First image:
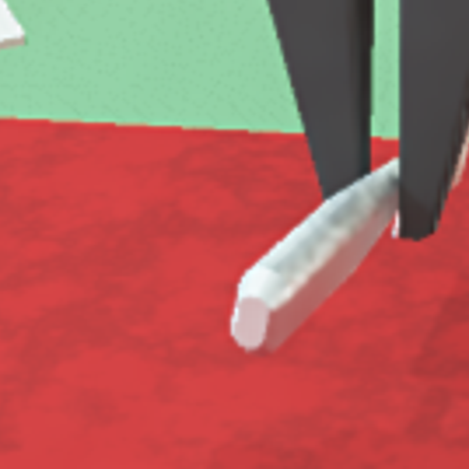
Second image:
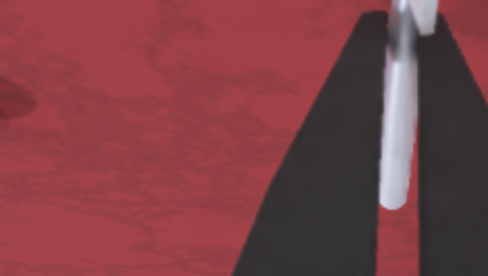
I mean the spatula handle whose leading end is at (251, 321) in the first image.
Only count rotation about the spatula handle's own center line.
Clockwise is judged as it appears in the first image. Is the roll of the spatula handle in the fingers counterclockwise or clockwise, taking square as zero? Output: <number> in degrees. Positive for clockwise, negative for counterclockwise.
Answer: 15
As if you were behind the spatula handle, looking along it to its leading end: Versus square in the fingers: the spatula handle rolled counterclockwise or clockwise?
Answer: counterclockwise
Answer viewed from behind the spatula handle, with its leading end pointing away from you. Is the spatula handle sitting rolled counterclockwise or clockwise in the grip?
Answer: counterclockwise
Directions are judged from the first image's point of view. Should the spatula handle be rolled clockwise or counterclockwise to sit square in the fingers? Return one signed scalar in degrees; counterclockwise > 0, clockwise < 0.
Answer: 15
